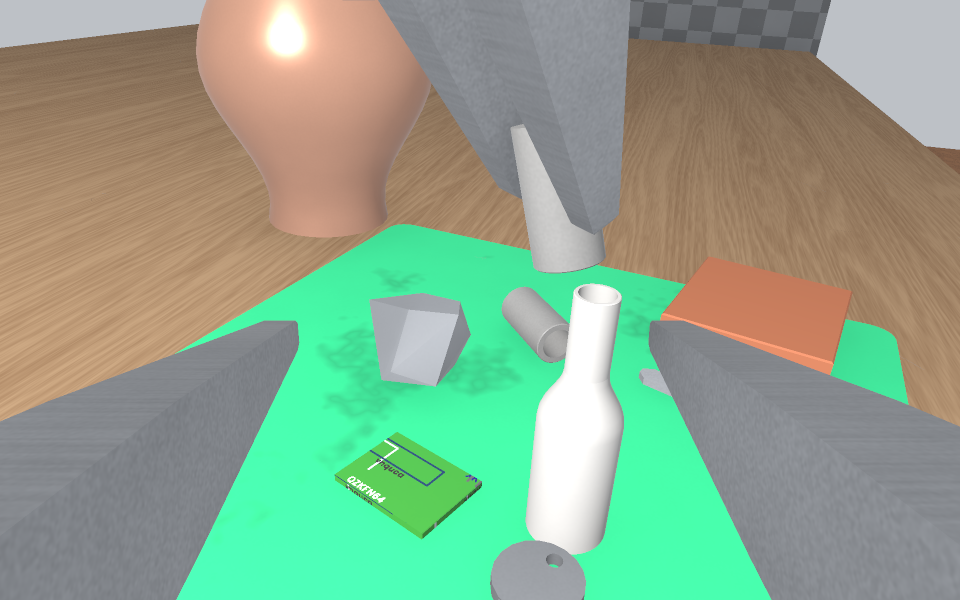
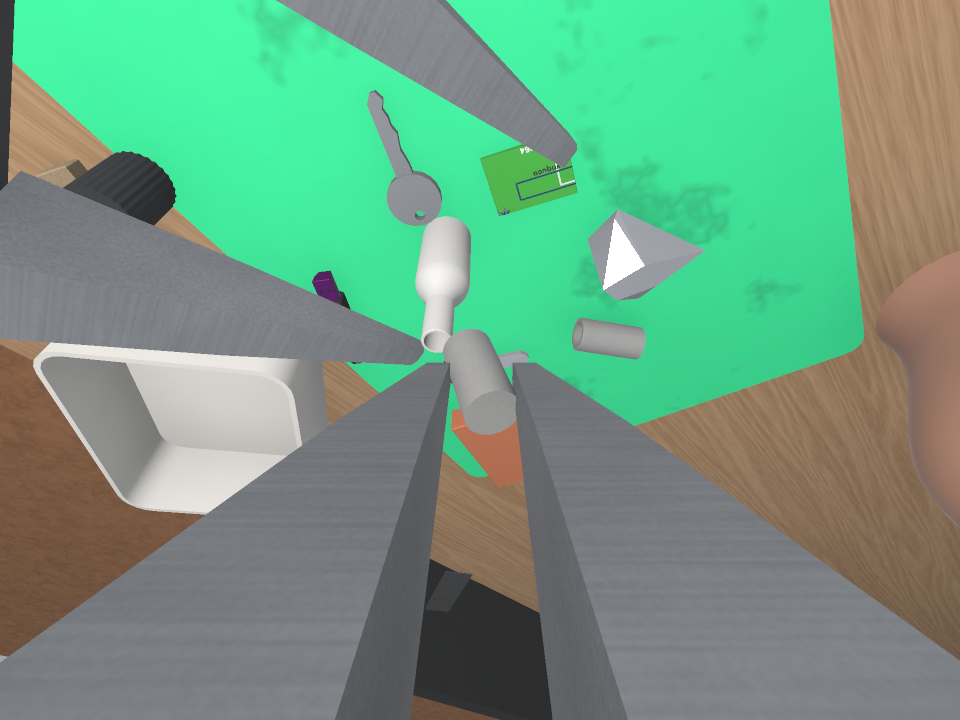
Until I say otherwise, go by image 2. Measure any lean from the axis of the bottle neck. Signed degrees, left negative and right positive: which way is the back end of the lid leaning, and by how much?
+14.0°
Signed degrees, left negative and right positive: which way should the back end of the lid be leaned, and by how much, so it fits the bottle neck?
-14.0°
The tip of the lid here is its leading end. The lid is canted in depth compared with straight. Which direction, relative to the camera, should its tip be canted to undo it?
Toward the camera
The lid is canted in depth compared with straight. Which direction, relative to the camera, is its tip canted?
Away from the camera
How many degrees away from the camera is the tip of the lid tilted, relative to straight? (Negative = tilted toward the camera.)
7.5°
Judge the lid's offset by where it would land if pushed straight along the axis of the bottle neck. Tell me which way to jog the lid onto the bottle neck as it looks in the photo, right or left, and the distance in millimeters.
Left, 10 millimeters
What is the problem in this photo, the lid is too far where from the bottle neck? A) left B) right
B
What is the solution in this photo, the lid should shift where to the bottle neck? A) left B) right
A
